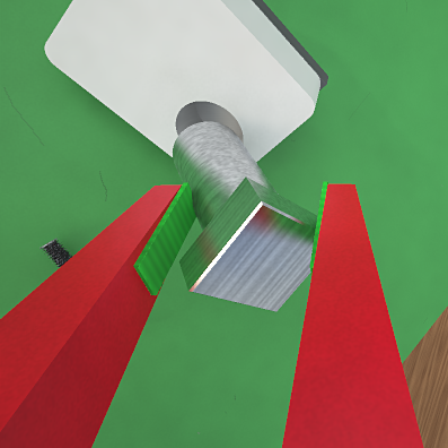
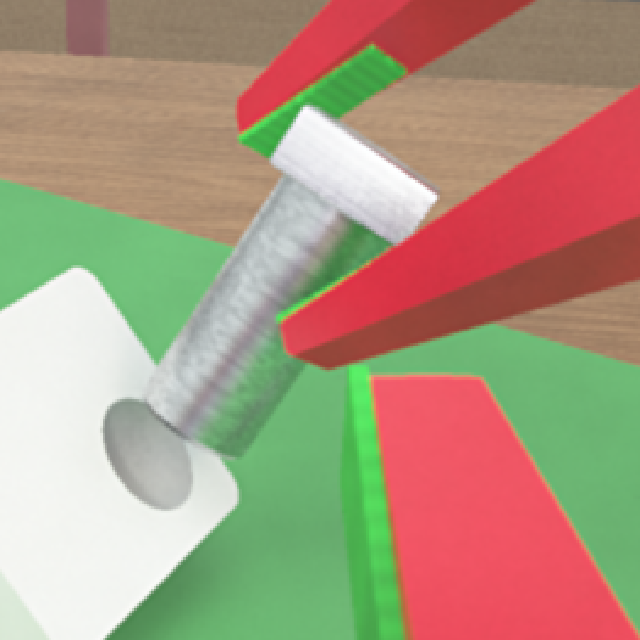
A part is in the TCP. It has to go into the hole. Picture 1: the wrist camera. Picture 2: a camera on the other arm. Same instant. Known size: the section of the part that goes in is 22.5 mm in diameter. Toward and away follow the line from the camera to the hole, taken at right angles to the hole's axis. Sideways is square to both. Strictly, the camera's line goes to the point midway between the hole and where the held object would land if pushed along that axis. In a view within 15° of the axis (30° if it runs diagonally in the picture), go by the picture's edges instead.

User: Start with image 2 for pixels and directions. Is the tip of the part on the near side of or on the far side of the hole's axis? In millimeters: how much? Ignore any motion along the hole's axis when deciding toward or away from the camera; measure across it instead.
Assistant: Far side, 3 mm

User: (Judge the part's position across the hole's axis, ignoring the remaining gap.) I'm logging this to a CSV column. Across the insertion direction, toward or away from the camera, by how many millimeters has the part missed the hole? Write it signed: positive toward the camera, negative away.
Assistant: -3

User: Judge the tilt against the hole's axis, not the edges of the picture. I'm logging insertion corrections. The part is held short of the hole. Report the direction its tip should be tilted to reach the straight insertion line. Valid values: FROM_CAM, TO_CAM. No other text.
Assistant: FROM_CAM

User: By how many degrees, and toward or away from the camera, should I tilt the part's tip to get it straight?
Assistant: 20 degrees, away from the camera.

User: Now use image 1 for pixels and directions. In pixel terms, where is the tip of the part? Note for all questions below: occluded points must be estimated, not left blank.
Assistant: [207, 151]

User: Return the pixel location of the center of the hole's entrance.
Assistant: [209, 133]

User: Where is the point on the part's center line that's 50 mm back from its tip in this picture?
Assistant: [256, 240]

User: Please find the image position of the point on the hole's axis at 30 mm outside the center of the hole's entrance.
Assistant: [178, 179]

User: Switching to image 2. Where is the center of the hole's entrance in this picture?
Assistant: [148, 454]

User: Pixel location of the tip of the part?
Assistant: [189, 427]

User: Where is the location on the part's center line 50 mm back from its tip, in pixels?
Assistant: [344, 197]

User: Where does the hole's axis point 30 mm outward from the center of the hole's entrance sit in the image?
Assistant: [265, 383]

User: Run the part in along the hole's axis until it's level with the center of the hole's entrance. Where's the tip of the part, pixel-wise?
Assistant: [155, 448]

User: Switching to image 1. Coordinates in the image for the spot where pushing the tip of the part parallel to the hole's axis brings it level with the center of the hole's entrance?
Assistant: [216, 138]
